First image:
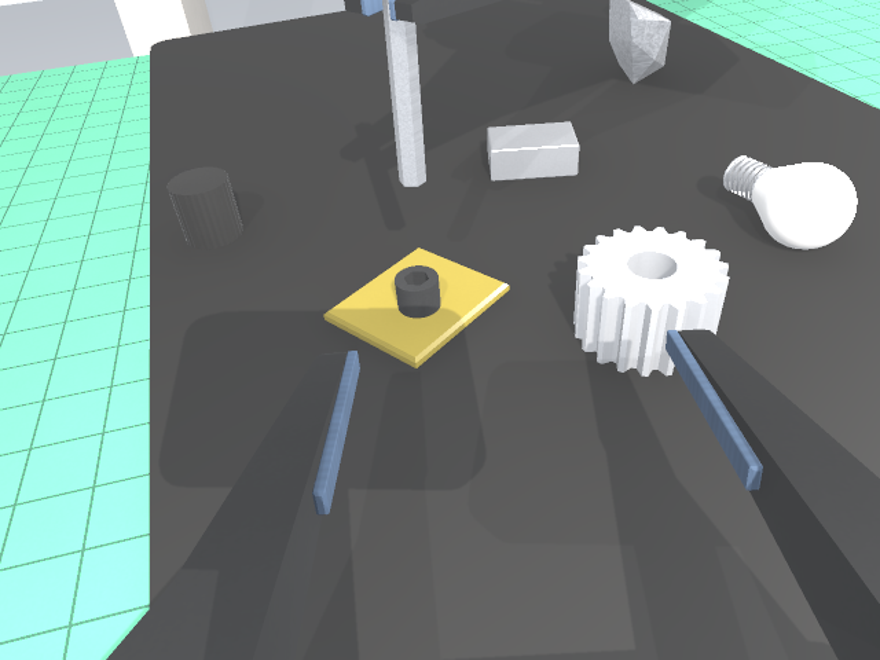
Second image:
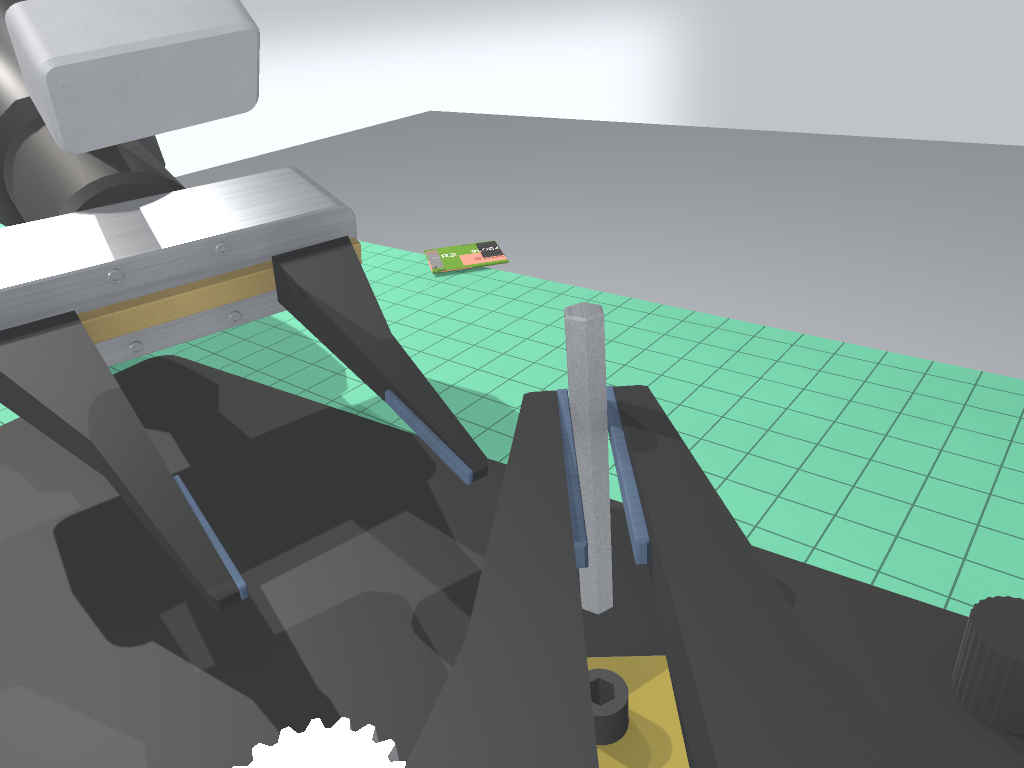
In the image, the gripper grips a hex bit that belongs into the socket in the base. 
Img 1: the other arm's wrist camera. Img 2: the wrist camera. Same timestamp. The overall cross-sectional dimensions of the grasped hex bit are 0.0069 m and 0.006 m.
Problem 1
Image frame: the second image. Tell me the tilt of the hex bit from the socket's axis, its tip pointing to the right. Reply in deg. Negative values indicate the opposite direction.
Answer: 1
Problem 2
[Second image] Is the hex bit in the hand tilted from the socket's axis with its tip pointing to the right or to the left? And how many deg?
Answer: 1° right
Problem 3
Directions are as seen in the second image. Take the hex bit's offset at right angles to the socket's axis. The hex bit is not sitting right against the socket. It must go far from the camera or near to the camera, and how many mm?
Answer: Far from the camera, by 3 mm.
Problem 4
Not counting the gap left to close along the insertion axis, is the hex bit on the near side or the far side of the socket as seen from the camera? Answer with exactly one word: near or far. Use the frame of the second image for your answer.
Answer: near
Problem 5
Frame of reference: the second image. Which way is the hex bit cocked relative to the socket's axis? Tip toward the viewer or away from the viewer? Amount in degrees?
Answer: 1° away
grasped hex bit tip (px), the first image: x=412, y=182
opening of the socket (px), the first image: x=416, y=278
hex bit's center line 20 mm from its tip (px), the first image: x=406, y=104
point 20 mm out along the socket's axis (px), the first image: x=409, y=215
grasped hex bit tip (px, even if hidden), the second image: x=596, y=602
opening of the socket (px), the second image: x=599, y=691
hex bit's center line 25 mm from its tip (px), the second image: x=592, y=501
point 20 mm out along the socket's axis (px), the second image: x=597, y=623
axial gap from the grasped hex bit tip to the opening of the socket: 28 mm
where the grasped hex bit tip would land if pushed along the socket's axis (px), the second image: x=599, y=701
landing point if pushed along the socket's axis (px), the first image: x=422, y=273
